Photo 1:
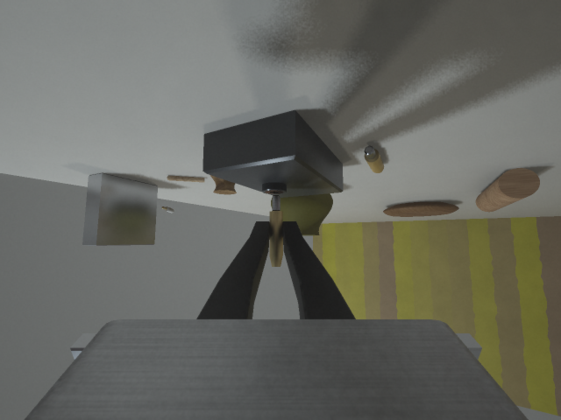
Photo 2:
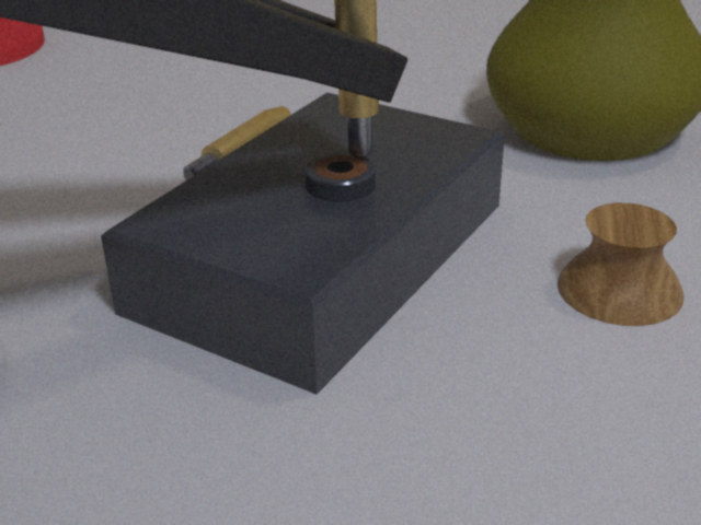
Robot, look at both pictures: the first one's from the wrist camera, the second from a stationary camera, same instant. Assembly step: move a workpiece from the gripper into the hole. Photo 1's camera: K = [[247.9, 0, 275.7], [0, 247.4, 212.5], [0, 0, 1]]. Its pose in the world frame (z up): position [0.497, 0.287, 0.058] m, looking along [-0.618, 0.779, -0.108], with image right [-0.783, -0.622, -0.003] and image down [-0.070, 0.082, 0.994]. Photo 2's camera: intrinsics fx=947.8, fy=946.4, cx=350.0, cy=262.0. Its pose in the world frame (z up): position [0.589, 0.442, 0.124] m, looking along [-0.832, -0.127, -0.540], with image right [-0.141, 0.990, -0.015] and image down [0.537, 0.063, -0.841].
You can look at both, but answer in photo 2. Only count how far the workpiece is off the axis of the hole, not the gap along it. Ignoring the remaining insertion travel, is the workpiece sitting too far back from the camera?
Yes.

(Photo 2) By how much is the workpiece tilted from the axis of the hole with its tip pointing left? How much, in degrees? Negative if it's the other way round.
-1
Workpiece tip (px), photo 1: (276, 195)
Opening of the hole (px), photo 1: (274, 192)
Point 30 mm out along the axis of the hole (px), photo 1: (274, 238)
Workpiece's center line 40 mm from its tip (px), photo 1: (276, 255)
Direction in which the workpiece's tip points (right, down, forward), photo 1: [0.00, -0.99, 0.13]
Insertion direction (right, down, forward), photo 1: [0.00, -0.99, 0.11]
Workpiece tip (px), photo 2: (360, 154)
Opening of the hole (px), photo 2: (340, 167)
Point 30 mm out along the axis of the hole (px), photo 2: (337, 38)
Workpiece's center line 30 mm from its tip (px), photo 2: (356, 27)
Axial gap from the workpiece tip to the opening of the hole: 1.1 mm
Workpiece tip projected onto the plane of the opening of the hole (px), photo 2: (360, 158)
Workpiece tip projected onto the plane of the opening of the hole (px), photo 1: (276, 193)

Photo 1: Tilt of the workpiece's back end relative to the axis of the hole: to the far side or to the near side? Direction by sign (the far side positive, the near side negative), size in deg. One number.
-1

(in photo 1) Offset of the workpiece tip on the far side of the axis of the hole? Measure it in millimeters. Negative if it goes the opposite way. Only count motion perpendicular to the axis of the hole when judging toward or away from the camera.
6.1

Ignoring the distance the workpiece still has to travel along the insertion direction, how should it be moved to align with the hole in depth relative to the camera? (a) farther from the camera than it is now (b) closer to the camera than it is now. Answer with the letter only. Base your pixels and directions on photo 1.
b
